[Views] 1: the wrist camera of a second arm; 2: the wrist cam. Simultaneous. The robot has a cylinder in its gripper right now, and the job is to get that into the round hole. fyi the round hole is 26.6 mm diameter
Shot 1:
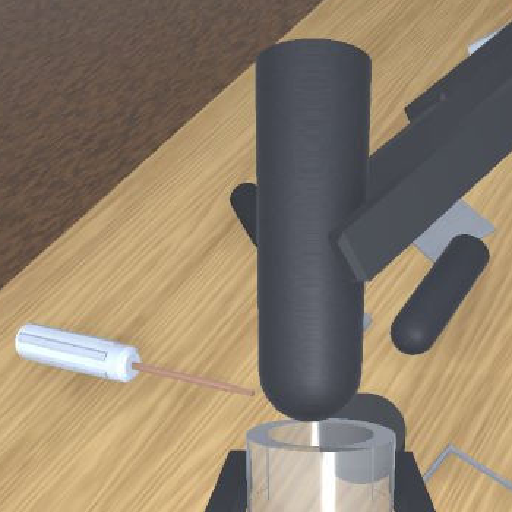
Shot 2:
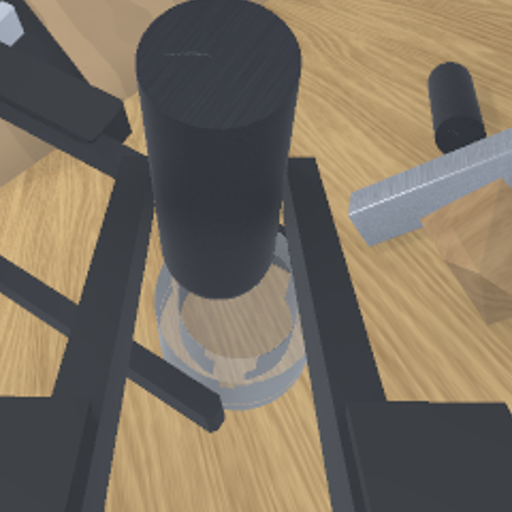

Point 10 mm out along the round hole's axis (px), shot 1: (320, 392)
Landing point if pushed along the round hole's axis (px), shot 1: (309, 439)
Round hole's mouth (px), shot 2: (238, 297)
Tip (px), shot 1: (309, 420)
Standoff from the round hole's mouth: 0.46 cm
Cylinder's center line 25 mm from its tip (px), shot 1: (310, 310)

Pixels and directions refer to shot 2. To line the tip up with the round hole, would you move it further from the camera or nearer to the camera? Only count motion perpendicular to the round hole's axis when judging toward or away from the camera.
Nearer

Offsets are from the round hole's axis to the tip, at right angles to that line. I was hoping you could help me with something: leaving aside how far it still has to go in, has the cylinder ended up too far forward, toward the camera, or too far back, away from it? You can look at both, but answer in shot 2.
back
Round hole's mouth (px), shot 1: (320, 432)
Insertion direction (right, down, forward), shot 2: [0.01, 0.56, 0.83]
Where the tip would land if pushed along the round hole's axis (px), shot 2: (217, 271)
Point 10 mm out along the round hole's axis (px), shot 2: (240, 280)
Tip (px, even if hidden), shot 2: (218, 263)
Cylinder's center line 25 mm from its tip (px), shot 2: (218, 212)
